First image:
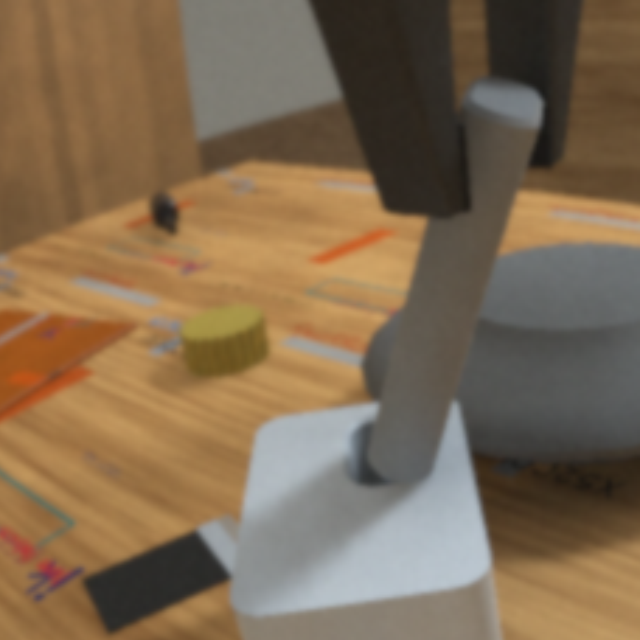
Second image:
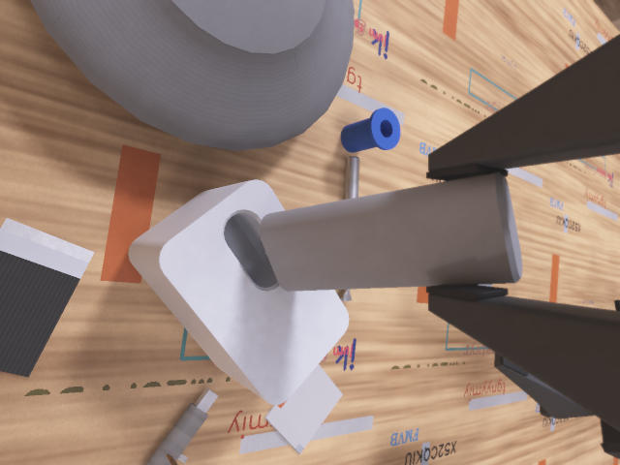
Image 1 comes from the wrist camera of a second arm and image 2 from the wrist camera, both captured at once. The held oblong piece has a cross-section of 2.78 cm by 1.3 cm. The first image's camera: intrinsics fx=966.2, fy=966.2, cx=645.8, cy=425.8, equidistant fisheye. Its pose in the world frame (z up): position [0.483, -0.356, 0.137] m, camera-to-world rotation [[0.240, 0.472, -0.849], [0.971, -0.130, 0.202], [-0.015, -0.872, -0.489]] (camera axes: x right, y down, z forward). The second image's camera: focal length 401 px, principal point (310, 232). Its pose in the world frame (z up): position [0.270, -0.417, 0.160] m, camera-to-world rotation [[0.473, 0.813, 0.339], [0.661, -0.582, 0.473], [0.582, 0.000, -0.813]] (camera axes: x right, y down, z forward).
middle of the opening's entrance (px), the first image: (381, 447)
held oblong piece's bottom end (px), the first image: (404, 444)
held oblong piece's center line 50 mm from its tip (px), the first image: (469, 212)
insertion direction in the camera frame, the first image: [0.01, 0.87, 0.49]
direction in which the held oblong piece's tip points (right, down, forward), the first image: [-0.34, 0.81, 0.48]
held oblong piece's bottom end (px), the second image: (277, 253)
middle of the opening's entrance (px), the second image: (256, 251)
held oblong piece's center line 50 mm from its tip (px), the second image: (423, 237)
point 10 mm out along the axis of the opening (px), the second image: (271, 252)
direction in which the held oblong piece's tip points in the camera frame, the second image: [-0.82, 0.11, 0.56]
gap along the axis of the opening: 2 mm
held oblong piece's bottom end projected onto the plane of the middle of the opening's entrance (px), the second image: (274, 252)
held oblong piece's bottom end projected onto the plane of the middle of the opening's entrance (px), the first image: (406, 455)

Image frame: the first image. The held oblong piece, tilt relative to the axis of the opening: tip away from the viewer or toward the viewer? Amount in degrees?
away, 8°

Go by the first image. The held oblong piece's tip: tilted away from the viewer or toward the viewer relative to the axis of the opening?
away

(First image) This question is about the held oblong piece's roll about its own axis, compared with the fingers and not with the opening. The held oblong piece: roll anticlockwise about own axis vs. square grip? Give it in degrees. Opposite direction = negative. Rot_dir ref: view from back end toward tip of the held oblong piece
25

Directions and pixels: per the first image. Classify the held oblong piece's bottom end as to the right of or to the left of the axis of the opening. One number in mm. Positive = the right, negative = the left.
5

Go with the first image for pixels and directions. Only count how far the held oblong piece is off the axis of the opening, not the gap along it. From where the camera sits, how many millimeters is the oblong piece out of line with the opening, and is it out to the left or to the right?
5 mm, to the right

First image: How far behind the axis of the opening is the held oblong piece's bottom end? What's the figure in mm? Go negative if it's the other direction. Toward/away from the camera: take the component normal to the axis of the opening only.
-5

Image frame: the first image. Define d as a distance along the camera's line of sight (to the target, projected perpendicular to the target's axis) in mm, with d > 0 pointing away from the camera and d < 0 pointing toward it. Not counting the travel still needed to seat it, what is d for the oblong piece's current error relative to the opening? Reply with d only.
-5

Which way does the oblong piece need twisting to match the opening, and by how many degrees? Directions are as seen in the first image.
Counterclockwise, 10°

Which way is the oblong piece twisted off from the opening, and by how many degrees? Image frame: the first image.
Clockwise, 10°

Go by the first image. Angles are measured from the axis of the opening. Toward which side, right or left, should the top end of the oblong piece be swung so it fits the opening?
left

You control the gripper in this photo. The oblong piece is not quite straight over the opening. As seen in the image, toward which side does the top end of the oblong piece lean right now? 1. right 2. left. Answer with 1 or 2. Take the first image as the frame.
1
